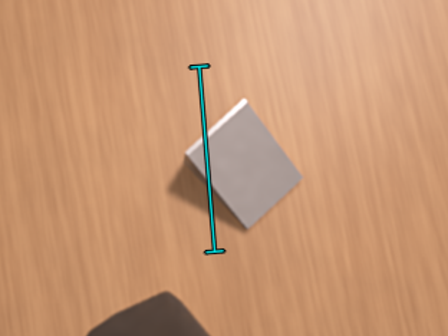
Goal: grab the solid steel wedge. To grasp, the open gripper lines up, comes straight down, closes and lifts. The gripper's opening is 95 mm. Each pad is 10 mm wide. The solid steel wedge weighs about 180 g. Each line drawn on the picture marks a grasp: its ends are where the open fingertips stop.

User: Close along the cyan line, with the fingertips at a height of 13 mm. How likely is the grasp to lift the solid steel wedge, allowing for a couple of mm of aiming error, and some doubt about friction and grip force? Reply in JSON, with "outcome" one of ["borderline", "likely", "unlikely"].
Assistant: {"outcome": "unlikely"}
